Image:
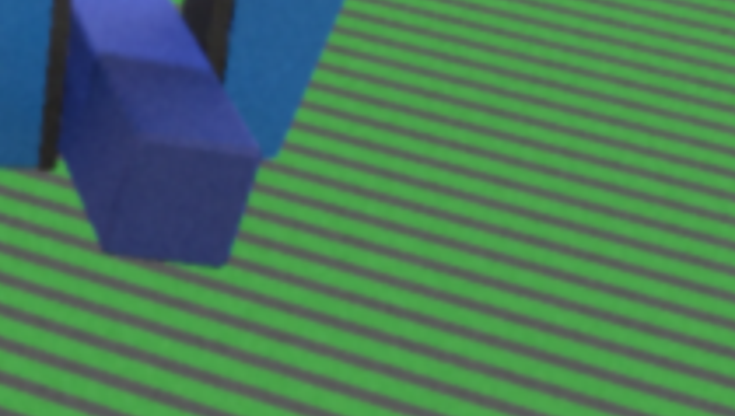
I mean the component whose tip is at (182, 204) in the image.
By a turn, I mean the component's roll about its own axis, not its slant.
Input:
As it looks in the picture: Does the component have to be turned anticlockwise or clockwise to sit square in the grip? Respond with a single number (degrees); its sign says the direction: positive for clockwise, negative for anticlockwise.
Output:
-10

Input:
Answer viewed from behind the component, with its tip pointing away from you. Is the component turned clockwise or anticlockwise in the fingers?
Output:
Anticlockwise
